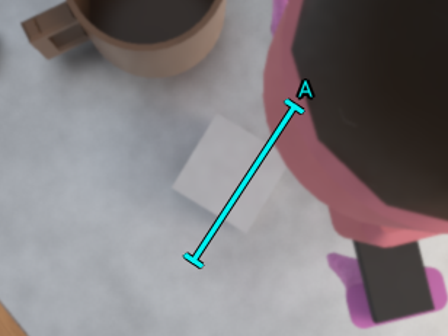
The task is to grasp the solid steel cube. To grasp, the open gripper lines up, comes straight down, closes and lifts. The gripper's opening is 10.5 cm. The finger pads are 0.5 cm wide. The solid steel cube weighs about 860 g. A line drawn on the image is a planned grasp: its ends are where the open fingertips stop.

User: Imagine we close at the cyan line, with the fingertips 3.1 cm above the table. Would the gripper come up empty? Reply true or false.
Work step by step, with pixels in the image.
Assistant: Open fingertips: [193, 260] and [294, 106]
Way in: clear.
The fingers overlap it by 1.7 cm from their tips.
Width at the pads: 4.7 cm
Once gripped, the pads press on it head-on.
Weight: about 860 g
Center of mass: [230, 174], 0.9 cm horizontally from the middle of where it's gripped
The pads can hold that.
Answer: false
